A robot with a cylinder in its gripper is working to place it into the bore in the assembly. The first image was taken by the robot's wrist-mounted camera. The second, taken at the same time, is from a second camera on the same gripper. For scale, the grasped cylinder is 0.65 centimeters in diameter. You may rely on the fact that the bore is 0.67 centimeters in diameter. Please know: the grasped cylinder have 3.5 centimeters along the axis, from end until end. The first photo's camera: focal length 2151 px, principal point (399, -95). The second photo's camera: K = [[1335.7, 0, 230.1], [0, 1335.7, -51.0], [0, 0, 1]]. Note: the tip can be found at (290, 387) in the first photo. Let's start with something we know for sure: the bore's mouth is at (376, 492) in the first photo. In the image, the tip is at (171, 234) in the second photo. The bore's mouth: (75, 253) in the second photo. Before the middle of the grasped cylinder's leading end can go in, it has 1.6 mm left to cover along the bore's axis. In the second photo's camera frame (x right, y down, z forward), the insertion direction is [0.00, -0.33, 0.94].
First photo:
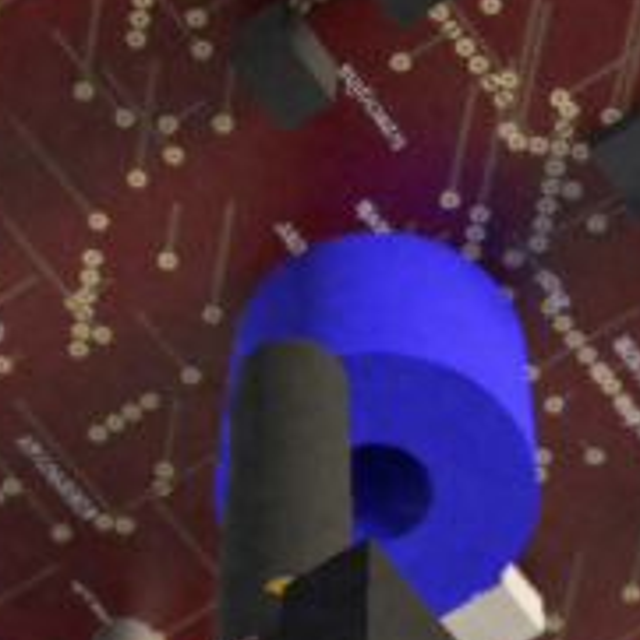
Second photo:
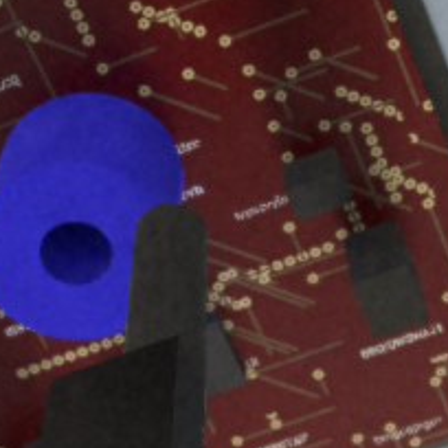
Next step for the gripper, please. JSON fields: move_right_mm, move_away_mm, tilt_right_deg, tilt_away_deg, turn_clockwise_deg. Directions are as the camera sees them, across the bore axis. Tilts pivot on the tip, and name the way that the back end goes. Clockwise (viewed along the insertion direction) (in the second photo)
{"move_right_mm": -8.3, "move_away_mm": 4.2, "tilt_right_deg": -1, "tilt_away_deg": -2, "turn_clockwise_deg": 0}
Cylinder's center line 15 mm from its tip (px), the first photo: (286, 546)
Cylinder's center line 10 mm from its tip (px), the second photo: (167, 302)
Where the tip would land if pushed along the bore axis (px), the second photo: (171, 225)
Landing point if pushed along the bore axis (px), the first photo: (291, 372)

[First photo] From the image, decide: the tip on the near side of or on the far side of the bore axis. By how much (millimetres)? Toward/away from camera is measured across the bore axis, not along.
Near side, 7.7 mm

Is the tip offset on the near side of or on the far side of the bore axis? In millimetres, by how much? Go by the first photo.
Near side, 7.7 mm

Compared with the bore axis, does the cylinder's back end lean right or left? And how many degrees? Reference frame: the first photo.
Right, 2.0°
